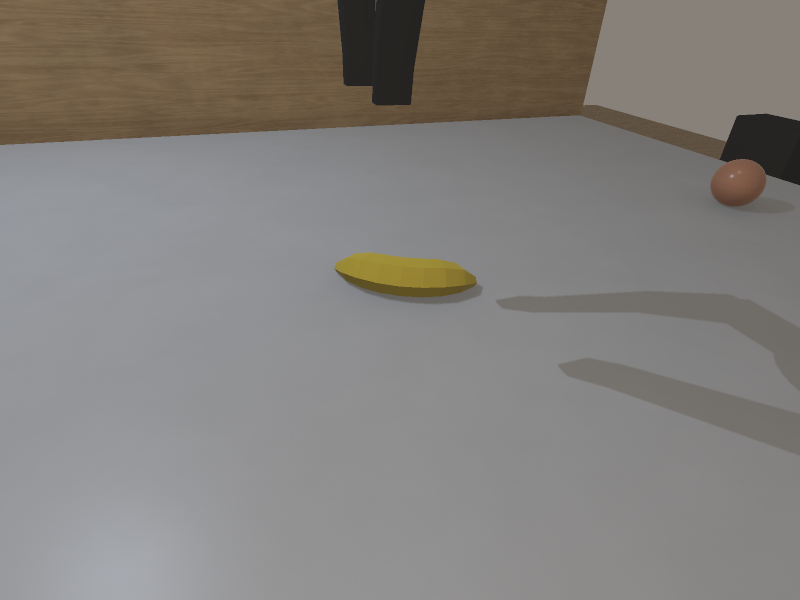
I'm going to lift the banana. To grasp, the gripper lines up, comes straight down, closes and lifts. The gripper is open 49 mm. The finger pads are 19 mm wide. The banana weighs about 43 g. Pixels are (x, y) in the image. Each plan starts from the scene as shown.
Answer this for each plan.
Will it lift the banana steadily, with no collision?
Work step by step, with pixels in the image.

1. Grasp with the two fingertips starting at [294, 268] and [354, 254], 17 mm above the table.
Way in: a finger hits the banana at [362, 253].
Answer: No

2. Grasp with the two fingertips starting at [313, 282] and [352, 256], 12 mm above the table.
Way in: clear.
The fingers overlap it by 9 mm from their tips.
They meet a corner or a slope.
That's too steep for friction to hold.
Answer: No
